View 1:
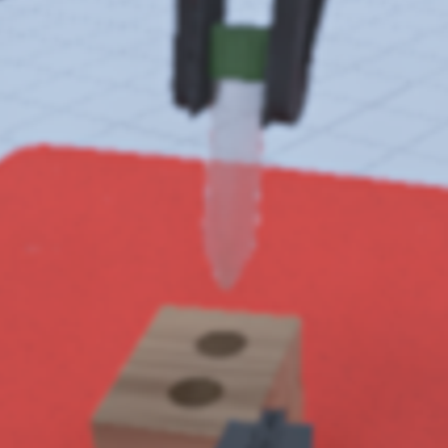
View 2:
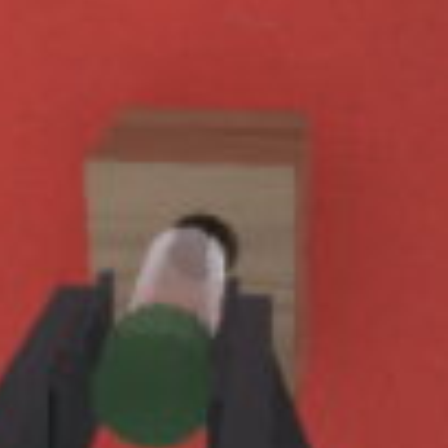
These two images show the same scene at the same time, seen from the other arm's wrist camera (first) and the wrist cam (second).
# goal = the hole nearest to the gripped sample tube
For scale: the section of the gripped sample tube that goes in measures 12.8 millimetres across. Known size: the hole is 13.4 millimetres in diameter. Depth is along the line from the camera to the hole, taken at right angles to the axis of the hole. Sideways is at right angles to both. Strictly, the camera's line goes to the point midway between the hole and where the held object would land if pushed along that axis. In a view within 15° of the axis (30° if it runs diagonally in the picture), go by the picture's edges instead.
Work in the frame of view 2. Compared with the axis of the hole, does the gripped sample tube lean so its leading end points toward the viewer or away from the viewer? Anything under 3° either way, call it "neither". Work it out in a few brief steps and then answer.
Leading end at [190, 245]
50 mm back along its center line: [164, 349]
If it were straight, that would be at [130, 387]
The difference has a component of 45.4 px toward the viewer
At about 6.43 px/mm, that's 45.4 / 6.43 = 7.1 mm
Its rear end leans asin(7.1 / 50) = 8° that way, so its leading end points away from the viewer
So: Away
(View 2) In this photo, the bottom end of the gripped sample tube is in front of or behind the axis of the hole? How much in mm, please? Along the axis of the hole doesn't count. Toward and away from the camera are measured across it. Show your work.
View 2: leading end at [190, 245], hole at [202, 247]
View 1: leading end at [225, 287], hole at [221, 343]
Let g be the gap along the axis, d the offset away from view 2's camera, and s the offset to the right in view 2
s ≈ -2.0 mm
In view 2 it looks 0.4 mm out along the axis: 0.42 g + 0.91 d + 0.01 s = 0.4
In view 1 it looks 13.8 mm out along the axis: 0.86 g - 0.4 d - 0.33 s = 13.8
Solving: g = 12.8 mm, d = -5.4 mm
So: 5.4 mm in front
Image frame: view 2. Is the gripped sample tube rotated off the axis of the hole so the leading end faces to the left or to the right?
Left
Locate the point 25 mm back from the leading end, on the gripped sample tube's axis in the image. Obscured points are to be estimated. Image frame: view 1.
[232, 191]
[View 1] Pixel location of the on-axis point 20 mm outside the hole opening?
[216, 272]
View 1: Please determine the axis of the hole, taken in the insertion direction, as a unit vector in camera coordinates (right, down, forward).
[-0.01, 0.85, 0.52]
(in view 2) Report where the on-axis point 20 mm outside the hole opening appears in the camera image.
[183, 294]
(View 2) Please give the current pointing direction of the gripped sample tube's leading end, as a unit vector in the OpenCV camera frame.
[0.00, -0.25, 0.97]
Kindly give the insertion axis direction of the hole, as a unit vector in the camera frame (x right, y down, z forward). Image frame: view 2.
[0.09, -0.36, 0.93]
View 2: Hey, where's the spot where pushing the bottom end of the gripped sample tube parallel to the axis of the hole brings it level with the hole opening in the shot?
[202, 217]
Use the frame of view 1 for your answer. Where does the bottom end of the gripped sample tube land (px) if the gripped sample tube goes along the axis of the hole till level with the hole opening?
[228, 331]
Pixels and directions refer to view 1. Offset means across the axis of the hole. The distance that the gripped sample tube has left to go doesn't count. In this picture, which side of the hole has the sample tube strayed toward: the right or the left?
It has strayed toward the right.
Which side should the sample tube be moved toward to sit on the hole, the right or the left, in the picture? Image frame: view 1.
left
